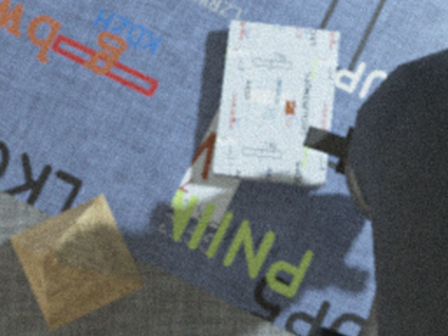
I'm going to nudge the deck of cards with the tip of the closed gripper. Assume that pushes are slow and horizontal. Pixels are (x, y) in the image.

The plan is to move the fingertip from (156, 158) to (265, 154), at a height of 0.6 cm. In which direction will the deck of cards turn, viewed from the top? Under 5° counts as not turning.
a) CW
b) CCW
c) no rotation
b

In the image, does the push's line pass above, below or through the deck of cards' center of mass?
Below it

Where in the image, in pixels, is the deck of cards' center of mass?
(276, 104)

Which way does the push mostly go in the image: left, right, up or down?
right
